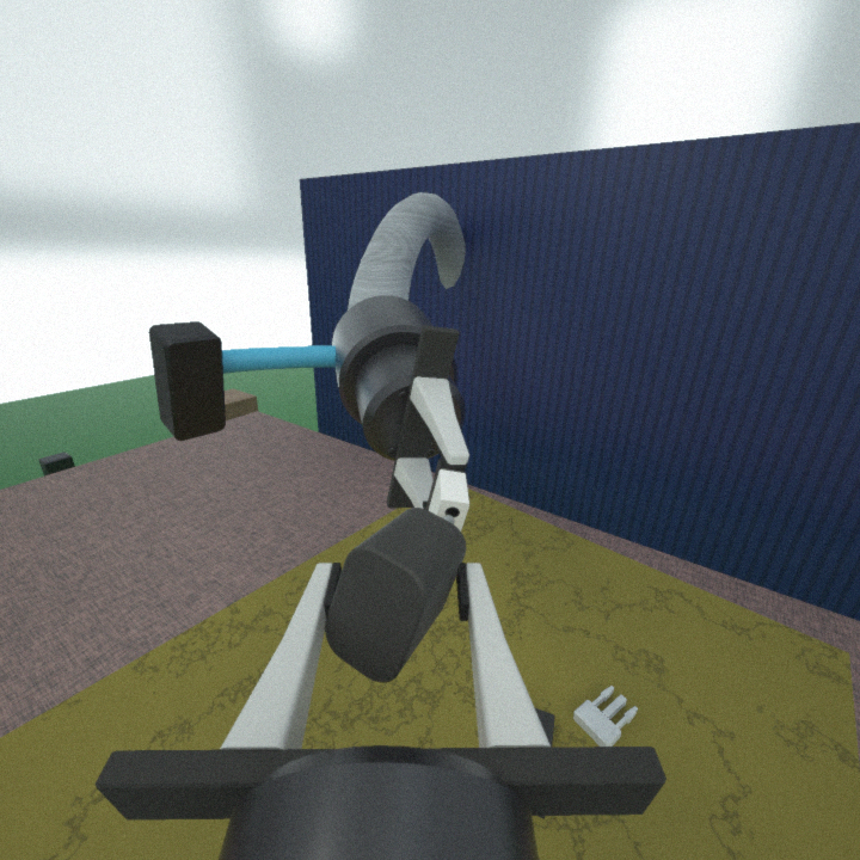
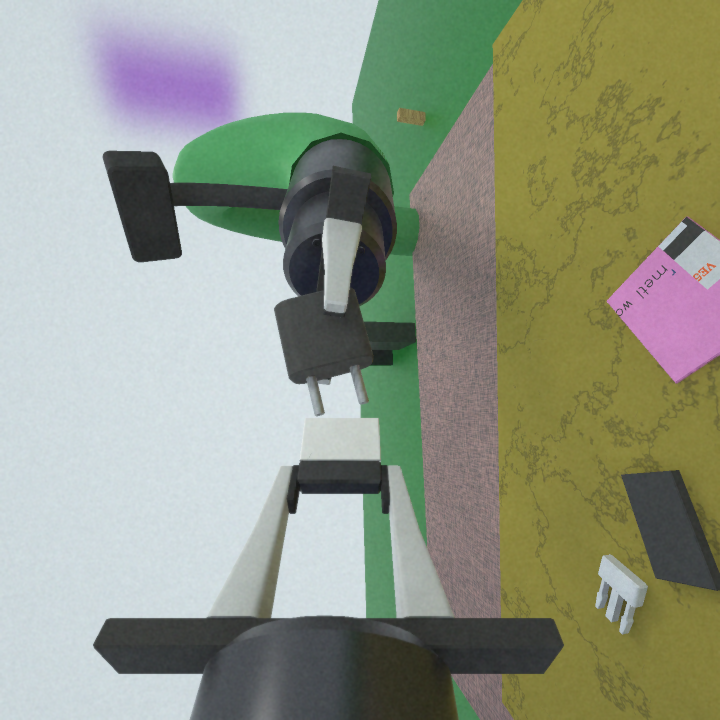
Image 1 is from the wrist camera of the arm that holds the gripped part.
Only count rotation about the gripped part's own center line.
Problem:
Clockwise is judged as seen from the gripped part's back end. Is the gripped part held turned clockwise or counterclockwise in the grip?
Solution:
clockwise
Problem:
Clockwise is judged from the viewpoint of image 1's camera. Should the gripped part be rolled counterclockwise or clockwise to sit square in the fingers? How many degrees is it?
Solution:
20° counterclockwise
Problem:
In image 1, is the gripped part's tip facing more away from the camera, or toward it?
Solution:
away
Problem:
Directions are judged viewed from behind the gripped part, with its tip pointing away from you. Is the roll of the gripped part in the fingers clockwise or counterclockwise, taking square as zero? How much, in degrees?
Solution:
20° clockwise
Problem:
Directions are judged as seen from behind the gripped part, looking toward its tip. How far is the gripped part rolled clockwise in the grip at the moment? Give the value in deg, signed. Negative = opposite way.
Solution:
+20
